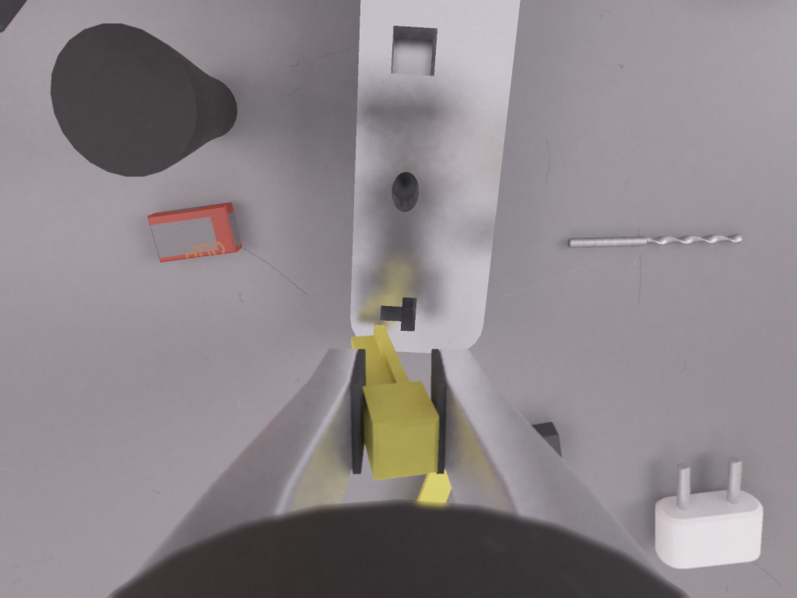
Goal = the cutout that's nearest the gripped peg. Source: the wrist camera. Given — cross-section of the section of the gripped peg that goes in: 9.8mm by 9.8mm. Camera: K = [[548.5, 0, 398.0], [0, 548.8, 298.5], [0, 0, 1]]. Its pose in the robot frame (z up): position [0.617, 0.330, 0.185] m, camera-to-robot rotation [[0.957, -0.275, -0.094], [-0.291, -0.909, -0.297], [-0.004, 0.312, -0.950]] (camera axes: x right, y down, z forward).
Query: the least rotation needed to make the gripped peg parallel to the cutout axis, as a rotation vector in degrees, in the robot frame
[-5, -10, 0]
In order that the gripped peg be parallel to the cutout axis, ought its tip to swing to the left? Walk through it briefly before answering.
Tip at (367, 340)
50 mm back along its center line: (401, 435)
If it were straight, that would be at (354, 430)
The difference has a component of 47.6 px to the right
At about 4.69 px/mm, that's 47.6 / 4.69 = 10.1 mm
Its tail end leans asin(10.1 / 50) = 12° that way, so its tip points to the left
So: no
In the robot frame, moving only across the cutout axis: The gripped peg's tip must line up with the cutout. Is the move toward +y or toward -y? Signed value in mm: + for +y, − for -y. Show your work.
Move to the right ≈ 8.5 mm, along [0.93, -0.37, 0.00]
Move further from the camera ≈ -6.0 mm, along [-0.37, -0.93, 0.00]
y: 8.5 × -0.37 + -6.0 × -0.93 = 2.4 mm
So: 2.4
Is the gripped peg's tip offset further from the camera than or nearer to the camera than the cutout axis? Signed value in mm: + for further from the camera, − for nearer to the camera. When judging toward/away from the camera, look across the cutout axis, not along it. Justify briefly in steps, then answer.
Tip at (367, 340), cutout at (397, 313)
Gap along the axis ≈ 8.6 mm
Pushed straight in, it lands at (369, 329)
Its miss has a component of 18.1 px further from the camera
Scale that way ≈ 3.01 px/mm
Offset = 18.1 / 3.01 = 6.0 mm
So: 6.0
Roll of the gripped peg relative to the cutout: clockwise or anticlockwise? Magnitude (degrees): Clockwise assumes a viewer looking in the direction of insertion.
3° anticlockwise
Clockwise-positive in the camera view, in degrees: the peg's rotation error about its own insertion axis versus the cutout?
-3°
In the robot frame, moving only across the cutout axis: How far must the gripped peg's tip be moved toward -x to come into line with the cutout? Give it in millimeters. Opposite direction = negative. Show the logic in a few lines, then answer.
Move to the right ≈ 8.5 mm, along [0.93, -0.37, 0.00]
Move further from the camera ≈ -6.0 mm, along [-0.37, -0.93, 0.00]
x: 8.5 × 0.93 + -6.0 × -0.37 = 10.1 mm
So: -10.1
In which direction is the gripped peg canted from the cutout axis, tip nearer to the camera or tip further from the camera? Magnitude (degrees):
1° nearer
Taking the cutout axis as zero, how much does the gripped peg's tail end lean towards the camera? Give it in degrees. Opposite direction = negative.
-1
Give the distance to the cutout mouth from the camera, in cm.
17.0 cm
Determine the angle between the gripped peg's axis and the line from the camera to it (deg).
26
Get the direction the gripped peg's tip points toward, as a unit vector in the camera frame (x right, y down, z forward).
[-0.20, -0.34, 0.92]
